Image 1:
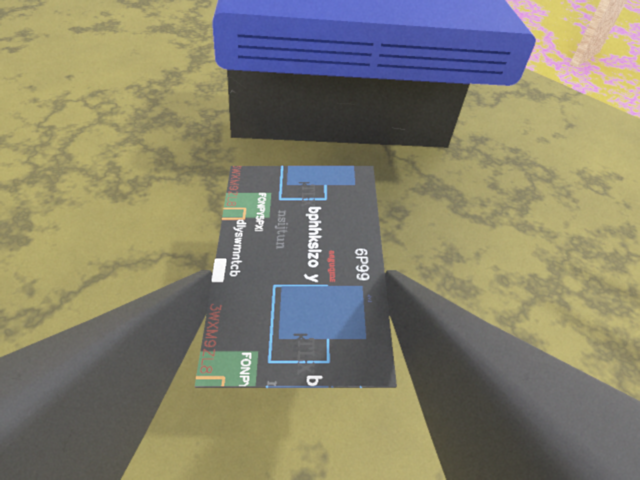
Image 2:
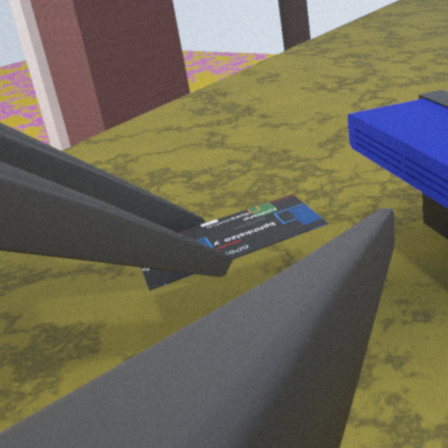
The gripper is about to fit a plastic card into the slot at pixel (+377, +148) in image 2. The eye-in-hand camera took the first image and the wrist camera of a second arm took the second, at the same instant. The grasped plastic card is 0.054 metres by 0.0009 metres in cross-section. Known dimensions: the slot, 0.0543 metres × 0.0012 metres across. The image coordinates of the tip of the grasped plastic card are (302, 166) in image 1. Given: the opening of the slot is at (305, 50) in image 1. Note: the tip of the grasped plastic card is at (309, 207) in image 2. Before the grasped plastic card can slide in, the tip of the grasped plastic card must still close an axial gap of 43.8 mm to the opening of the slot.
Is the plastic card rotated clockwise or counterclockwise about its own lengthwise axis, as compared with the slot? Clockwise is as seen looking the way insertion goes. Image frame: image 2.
counterclockwise
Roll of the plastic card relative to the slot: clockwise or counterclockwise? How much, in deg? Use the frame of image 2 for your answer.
5° counterclockwise
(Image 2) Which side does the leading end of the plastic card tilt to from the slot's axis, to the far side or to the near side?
near side
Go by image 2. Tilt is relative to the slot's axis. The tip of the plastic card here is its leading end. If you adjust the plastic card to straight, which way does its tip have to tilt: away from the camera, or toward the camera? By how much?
Away from the camera, 4 degrees
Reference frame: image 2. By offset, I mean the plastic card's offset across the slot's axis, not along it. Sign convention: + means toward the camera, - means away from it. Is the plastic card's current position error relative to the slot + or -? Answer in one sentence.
The error is -.
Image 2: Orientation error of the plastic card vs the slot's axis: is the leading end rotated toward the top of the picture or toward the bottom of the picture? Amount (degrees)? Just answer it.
4° up
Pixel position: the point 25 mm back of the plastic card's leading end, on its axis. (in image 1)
(300, 216)
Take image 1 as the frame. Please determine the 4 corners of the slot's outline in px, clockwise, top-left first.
(240, 45), (369, 53), (368, 56), (240, 48)
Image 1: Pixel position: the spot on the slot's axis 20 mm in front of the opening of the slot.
(306, 75)
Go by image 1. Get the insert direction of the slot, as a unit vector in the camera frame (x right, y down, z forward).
[-0.04, -0.73, 0.69]
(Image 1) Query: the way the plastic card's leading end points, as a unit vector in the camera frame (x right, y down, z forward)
[0.00, -0.78, 0.63]
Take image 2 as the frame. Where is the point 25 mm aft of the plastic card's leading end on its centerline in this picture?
(265, 223)
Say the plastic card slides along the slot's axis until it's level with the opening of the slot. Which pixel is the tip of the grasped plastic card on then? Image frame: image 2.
(379, 187)
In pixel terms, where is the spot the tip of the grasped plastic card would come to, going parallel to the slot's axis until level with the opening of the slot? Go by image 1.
(300, 104)
